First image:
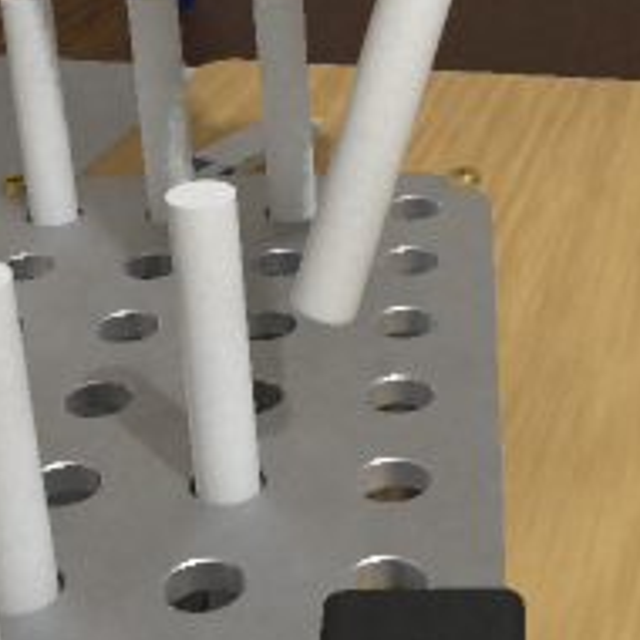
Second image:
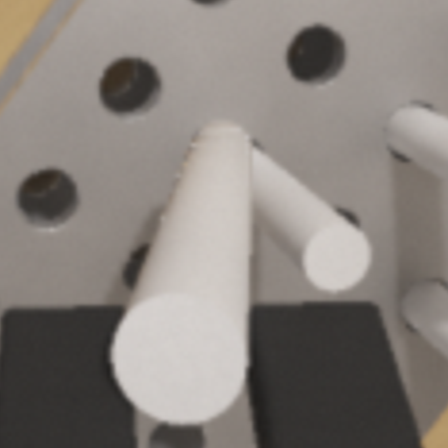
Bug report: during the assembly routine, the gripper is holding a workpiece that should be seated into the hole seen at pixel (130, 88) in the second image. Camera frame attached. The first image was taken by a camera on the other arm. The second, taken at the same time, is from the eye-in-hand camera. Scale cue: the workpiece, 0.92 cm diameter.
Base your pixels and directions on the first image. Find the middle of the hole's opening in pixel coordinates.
x=392, y=479

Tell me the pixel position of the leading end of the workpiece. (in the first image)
x=322, y=311

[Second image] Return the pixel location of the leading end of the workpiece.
x=221, y=151

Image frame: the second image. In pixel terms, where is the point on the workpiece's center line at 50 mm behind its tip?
x=203, y=240

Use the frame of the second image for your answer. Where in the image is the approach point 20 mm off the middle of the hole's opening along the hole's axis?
x=157, y=115

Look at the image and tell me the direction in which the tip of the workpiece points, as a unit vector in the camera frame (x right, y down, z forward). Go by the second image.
[0.19, -0.08, 0.98]

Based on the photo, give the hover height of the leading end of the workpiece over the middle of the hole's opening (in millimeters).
28 mm

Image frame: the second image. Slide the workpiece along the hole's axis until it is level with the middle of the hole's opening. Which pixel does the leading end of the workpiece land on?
x=173, y=108

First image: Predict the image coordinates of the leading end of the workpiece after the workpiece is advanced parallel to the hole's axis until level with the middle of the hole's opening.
x=333, y=486

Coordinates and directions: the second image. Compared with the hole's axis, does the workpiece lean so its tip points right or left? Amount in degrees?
right, 19 degrees

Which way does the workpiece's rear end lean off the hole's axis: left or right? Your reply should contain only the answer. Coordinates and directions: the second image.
left

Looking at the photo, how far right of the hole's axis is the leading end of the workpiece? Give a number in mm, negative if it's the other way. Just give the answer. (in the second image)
8

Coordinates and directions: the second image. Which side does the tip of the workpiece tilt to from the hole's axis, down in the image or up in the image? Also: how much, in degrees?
down, 5 degrees

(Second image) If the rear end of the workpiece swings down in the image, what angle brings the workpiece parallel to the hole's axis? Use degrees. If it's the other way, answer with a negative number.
5

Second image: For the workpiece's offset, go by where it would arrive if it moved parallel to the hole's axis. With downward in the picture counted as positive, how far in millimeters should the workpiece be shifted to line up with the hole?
-4 mm

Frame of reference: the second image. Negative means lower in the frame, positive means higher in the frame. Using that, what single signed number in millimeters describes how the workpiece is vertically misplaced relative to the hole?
-4 mm
